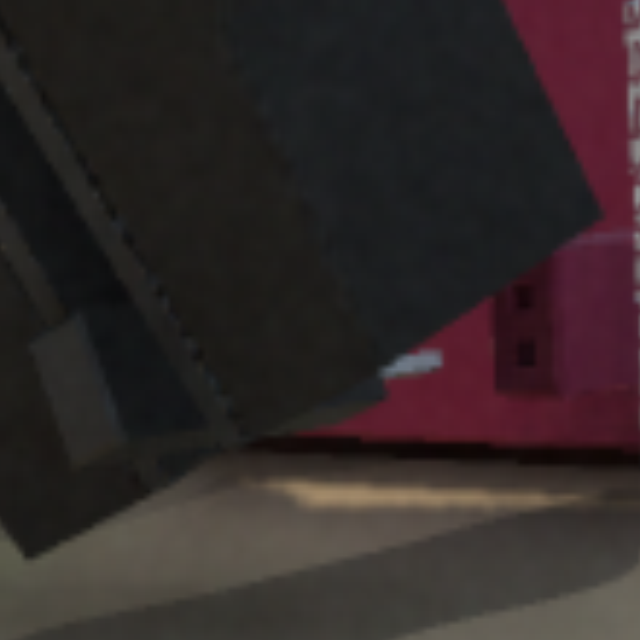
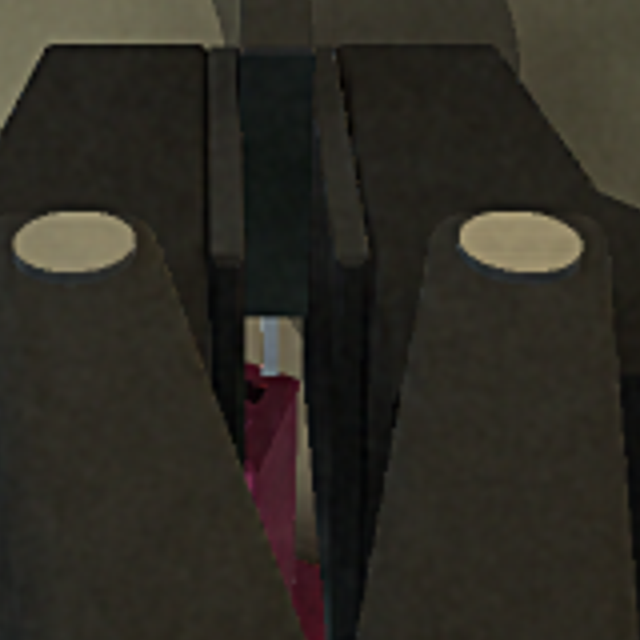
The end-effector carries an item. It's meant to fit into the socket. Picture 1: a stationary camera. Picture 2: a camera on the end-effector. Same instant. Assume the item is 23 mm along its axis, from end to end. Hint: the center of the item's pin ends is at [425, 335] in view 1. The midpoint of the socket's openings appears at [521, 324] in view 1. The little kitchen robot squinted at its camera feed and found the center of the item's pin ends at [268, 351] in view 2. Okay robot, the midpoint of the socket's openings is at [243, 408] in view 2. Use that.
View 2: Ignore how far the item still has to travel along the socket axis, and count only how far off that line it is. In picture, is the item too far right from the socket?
Yes

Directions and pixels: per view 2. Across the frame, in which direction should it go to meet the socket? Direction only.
left

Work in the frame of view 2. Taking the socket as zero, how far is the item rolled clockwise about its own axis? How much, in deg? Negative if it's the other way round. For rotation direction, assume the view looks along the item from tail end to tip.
-23

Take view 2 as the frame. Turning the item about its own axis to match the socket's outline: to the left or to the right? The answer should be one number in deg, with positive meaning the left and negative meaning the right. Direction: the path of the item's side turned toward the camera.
+23

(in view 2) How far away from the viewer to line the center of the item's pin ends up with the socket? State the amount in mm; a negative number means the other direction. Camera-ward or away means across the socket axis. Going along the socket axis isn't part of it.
0
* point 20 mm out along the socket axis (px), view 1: [227, 370]
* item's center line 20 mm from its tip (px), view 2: [274, 60]
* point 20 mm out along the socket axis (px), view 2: [246, 132]
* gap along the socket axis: 5 mm
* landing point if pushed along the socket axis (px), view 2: [267, 417]
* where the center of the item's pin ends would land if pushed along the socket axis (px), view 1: [497, 324]
